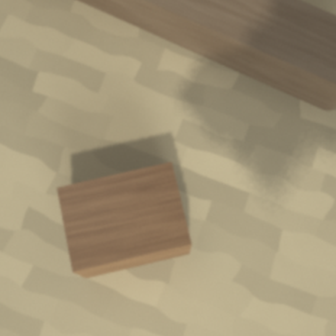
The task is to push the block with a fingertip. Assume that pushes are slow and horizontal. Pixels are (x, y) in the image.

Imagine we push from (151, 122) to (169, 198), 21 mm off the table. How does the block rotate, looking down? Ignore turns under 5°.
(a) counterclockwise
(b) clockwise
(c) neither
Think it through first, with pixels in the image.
In the image, it goes mostly down.
The center of mass is at (127, 222). Projected to the push's height, it's at (124, 218).
The push's line passes right of the center of mass.
Pushing down, right of the center of mass, turns it clockwise.
Answer: b
